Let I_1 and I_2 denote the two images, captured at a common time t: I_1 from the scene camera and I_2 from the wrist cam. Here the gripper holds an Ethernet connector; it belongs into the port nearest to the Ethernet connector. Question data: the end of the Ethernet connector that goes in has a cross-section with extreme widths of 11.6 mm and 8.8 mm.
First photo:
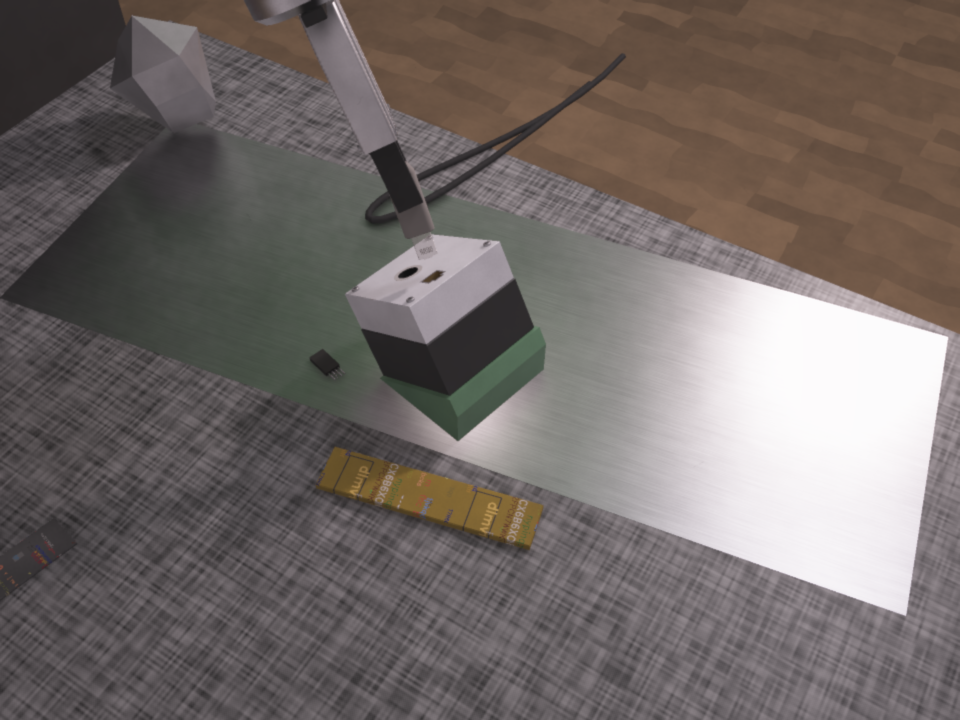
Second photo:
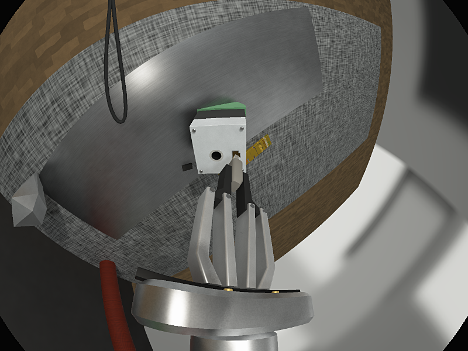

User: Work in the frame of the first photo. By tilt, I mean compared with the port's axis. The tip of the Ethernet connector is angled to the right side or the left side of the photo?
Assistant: It is angled to the left side.

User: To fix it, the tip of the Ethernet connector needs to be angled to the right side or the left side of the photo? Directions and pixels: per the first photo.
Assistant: It needs to be angled to the right side.

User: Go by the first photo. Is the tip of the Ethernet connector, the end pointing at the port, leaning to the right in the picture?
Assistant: No

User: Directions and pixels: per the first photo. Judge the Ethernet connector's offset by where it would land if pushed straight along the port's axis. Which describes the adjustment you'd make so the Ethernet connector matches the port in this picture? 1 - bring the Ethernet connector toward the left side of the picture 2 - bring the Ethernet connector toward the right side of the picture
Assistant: 1

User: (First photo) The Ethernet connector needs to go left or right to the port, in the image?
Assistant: Left

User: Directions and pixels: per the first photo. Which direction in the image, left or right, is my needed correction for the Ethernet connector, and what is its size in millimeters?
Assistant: Left, 2.4 mm
